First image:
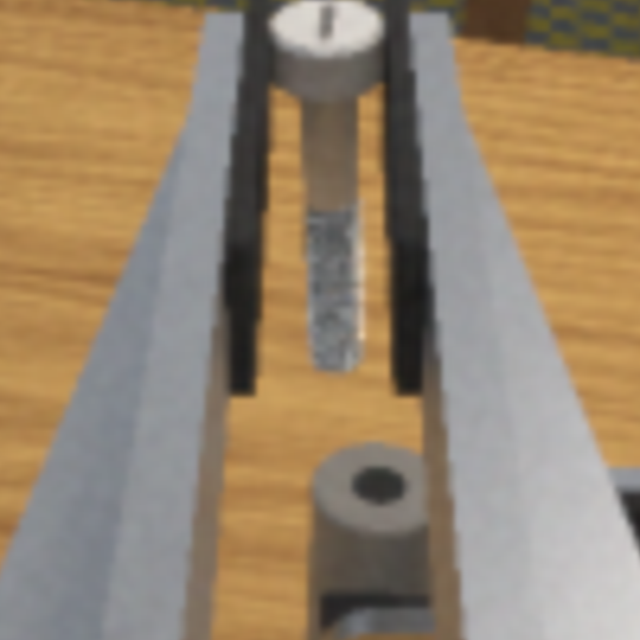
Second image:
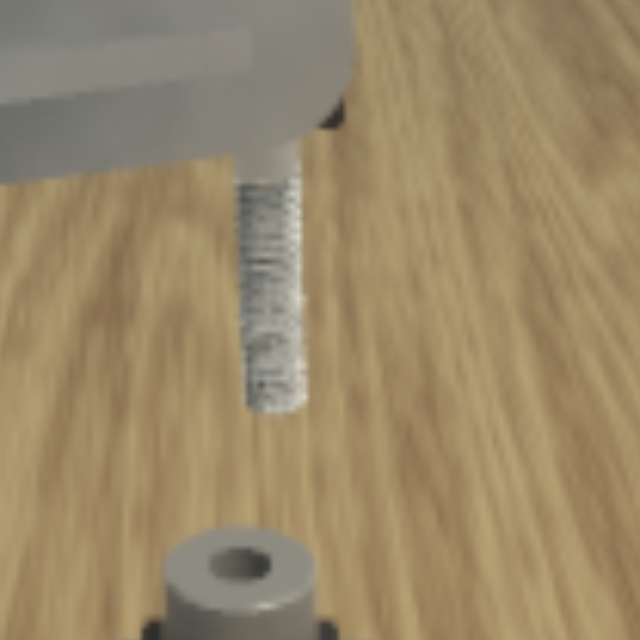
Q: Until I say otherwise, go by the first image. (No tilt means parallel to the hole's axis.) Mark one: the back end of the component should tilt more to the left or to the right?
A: right

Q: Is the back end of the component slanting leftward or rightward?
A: It slants leftward.

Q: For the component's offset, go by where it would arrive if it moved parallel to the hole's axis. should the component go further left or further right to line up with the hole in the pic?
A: further right

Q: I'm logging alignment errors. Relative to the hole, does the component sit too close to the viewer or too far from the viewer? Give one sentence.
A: It sits too far from the viewer.

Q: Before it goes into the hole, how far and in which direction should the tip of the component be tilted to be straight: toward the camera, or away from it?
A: 2.0° toward the camera

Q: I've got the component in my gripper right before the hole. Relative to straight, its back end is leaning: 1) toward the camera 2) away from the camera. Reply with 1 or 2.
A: 1

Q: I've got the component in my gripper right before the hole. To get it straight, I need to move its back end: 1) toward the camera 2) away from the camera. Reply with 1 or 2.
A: 2
